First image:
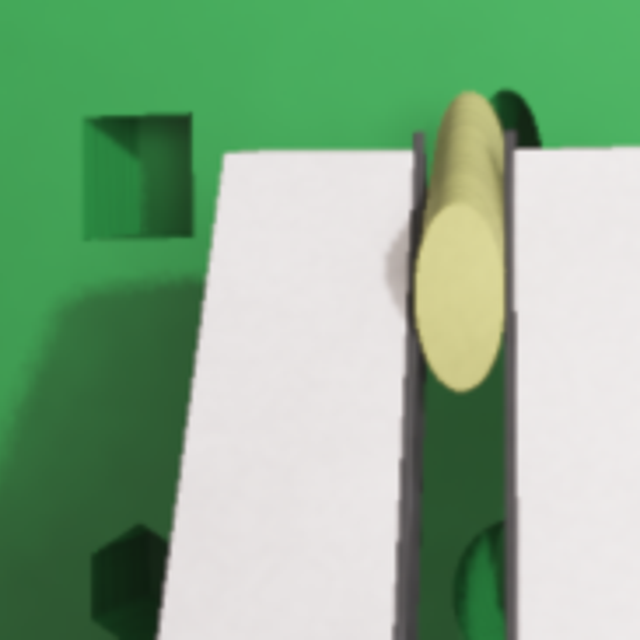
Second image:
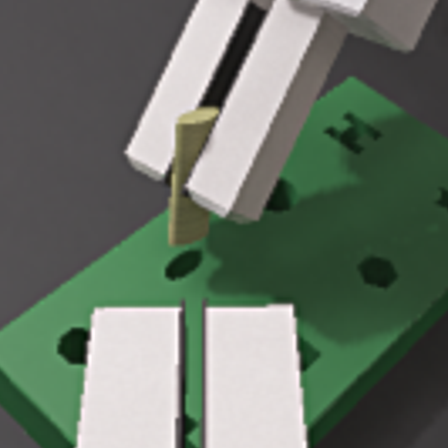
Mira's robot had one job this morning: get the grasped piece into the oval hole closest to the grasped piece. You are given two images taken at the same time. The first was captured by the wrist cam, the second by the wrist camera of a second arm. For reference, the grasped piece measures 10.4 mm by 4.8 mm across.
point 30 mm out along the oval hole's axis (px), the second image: (198, 167)

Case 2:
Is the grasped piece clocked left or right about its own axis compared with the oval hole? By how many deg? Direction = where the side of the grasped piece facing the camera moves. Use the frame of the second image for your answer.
3° left
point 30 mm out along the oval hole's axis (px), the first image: (365, 179)
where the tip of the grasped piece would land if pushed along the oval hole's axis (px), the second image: (184, 264)
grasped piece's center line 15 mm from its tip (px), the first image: (464, 234)
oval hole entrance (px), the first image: (508, 165)

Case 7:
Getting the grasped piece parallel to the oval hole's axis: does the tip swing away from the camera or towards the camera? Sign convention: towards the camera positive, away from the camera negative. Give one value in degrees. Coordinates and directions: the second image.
-20

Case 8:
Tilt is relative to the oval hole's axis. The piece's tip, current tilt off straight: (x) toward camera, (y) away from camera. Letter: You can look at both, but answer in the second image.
x

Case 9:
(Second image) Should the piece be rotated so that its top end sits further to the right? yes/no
yes

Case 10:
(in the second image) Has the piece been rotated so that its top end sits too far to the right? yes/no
no
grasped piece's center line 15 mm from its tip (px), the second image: (193, 170)
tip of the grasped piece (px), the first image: (470, 169)
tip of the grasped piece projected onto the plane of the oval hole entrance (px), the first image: (509, 165)
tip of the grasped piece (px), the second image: (188, 236)
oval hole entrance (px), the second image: (184, 264)
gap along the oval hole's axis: 9.3 mm

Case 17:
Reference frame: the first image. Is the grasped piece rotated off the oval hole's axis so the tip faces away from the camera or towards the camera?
away

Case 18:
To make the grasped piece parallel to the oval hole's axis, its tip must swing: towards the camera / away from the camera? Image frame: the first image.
towards

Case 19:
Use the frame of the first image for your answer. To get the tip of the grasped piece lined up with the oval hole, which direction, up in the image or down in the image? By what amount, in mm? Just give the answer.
0.0 mm
